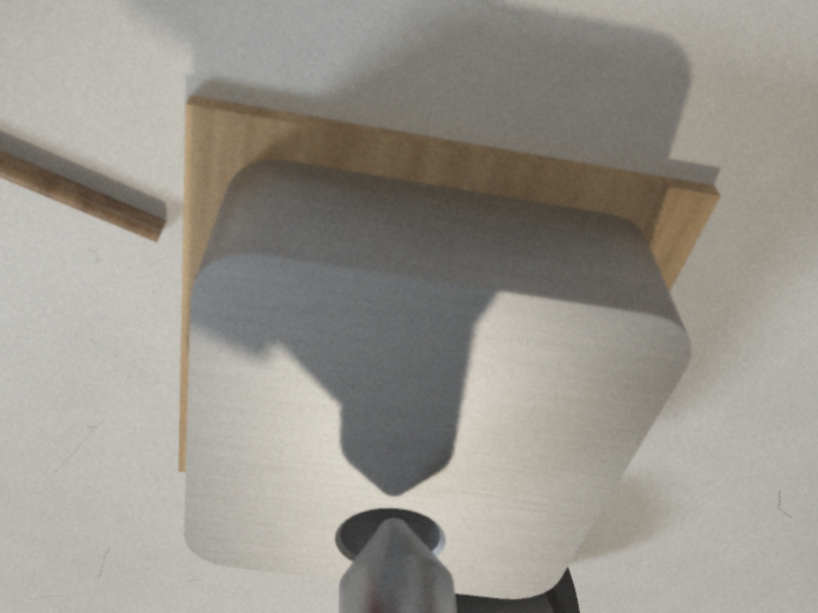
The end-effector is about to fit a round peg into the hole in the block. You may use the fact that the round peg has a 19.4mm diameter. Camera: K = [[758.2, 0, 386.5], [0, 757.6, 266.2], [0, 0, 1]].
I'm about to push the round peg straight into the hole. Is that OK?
No. Swing the round peg's tail end 3° to the left, pivoting on its tip. Move the round peg 1 mm to the left and 12 mm further from the camera. Then push it straight in.
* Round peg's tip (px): (393, 525)
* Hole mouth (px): (390, 540)
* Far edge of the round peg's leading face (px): (393, 532)
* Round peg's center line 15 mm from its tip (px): (397, 605)
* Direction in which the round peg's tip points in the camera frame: [-0.04, -0.61, 0.79]
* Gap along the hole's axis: 4 mm
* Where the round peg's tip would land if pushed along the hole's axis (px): (393, 504)
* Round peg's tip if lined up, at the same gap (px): (389, 561)
